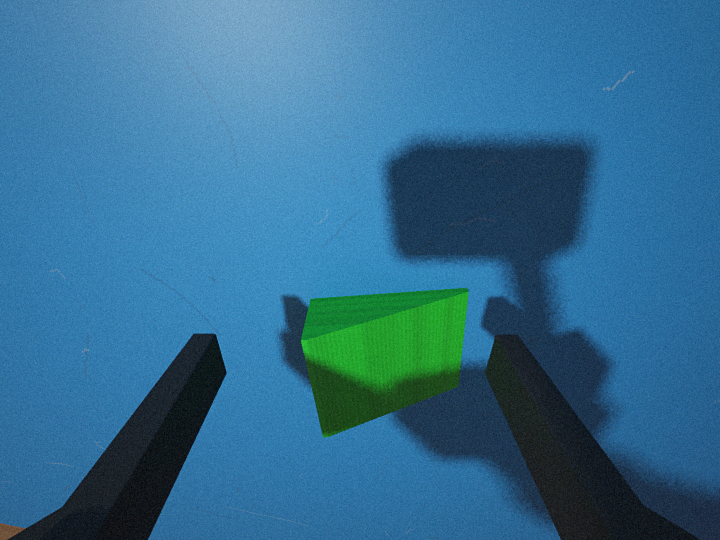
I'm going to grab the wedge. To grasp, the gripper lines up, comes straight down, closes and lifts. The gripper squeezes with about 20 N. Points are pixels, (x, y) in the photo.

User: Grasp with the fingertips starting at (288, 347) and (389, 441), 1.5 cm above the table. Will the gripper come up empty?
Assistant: Yes
